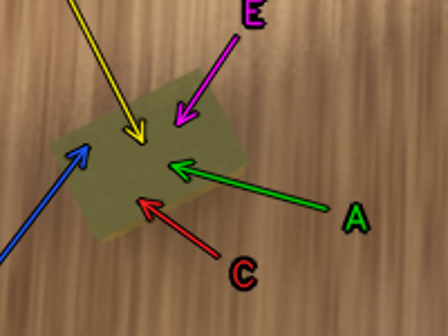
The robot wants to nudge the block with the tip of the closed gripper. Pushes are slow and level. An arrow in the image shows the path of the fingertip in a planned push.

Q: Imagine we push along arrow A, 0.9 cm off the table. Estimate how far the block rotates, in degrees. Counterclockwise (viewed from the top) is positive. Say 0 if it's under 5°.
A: 27
